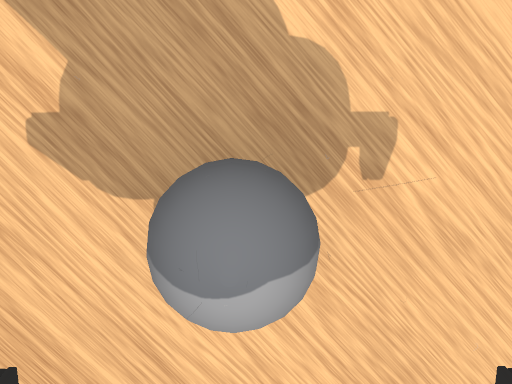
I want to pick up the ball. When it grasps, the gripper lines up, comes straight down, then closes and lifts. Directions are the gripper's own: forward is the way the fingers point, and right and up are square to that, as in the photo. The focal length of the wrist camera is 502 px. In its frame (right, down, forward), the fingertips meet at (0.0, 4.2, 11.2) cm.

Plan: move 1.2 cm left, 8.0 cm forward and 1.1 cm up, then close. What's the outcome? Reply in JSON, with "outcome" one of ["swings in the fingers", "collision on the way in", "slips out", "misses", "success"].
{"outcome": "success"}

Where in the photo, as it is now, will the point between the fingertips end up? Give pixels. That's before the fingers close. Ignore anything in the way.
(224, 226)

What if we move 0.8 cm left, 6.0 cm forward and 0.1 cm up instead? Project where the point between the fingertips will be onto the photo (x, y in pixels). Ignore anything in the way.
(234, 271)

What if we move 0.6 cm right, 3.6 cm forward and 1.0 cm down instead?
(277, 336)

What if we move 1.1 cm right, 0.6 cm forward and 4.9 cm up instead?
(309, 156)

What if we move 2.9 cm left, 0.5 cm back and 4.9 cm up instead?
(104, 168)
